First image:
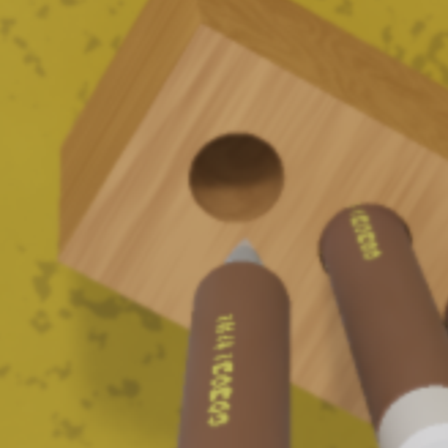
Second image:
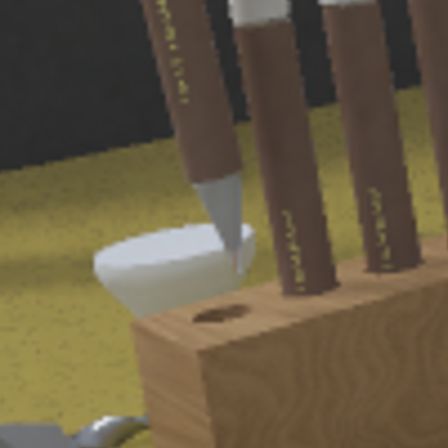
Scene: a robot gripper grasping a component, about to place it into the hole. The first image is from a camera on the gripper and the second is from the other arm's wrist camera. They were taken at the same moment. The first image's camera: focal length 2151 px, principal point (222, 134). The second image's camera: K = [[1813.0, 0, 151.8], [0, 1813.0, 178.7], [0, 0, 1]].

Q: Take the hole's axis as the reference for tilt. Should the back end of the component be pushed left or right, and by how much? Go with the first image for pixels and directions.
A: Right, 5°

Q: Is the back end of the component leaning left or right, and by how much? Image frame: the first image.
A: Left, 5°

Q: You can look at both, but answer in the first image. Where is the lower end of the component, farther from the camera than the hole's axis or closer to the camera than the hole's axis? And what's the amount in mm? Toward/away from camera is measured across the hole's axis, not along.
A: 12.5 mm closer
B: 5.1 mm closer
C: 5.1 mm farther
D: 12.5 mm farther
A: C

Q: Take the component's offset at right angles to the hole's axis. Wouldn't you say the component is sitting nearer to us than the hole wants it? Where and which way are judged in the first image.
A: No
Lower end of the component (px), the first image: (244, 243)
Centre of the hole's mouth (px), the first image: (236, 177)
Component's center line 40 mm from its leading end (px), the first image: (236, 397)
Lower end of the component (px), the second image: (240, 272)
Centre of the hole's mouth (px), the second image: (222, 314)
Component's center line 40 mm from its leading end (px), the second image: (184, 49)
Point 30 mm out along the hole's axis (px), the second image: (191, 146)
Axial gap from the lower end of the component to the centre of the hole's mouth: 7.3 mm
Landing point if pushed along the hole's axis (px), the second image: (247, 313)
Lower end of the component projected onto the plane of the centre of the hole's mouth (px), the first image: (240, 220)
